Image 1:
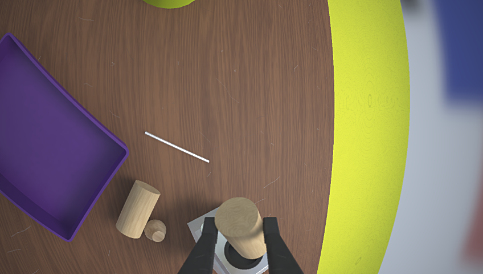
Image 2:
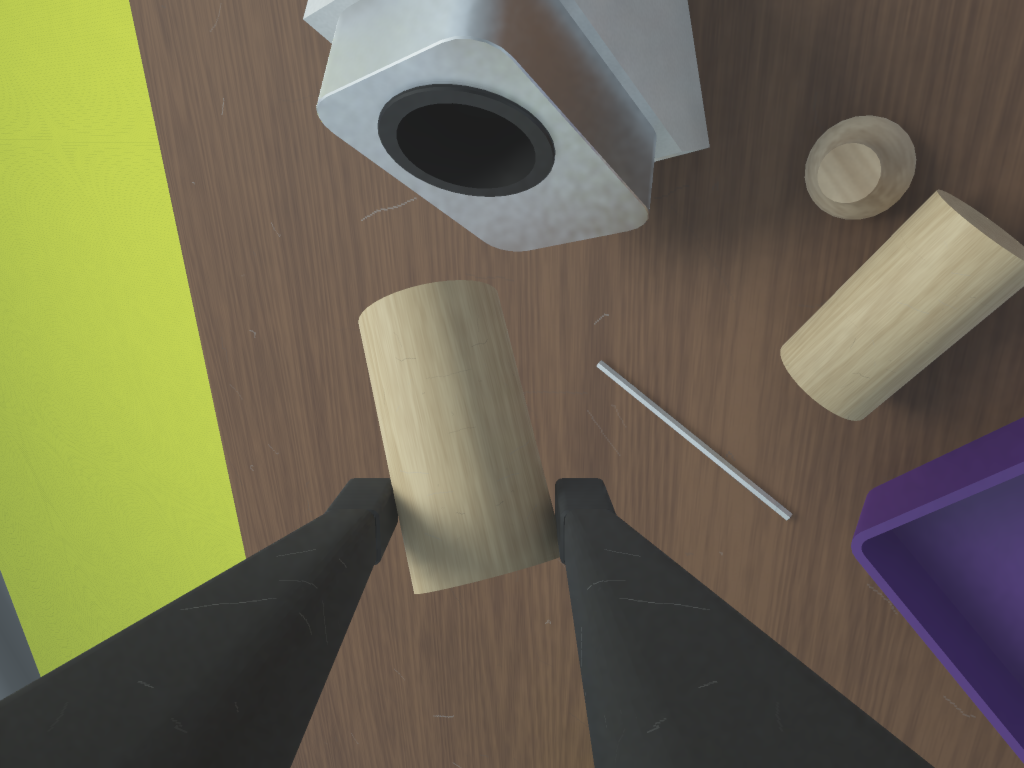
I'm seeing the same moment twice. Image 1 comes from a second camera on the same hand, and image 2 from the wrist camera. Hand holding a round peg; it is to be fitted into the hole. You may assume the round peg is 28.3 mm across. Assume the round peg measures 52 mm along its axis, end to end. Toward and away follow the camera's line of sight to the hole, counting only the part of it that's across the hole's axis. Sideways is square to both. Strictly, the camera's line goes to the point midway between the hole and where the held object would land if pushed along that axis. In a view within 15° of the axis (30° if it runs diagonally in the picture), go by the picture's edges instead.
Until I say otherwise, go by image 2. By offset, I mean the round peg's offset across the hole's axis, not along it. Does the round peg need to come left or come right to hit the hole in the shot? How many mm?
Right, 2 mm
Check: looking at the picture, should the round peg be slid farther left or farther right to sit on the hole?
Farther right
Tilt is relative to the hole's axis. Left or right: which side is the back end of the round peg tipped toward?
Right
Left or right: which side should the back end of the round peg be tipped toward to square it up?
Left
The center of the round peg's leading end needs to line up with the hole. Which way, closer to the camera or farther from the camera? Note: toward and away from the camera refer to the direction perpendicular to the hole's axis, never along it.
Farther
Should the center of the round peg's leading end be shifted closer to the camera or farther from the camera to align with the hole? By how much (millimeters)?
4 mm farther
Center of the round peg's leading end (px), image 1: (252, 242)
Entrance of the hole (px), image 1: (244, 250)
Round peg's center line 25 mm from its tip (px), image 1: (245, 232)
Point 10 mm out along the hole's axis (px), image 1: (245, 247)
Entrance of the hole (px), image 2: (466, 150)
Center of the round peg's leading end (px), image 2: (429, 310)
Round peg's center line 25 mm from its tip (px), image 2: (457, 430)
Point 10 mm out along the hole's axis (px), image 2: (459, 189)
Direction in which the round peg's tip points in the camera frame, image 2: [-0.24, -0.95, 0.21]
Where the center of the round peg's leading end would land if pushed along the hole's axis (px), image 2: (461, 137)
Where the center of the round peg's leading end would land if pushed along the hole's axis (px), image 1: (245, 254)
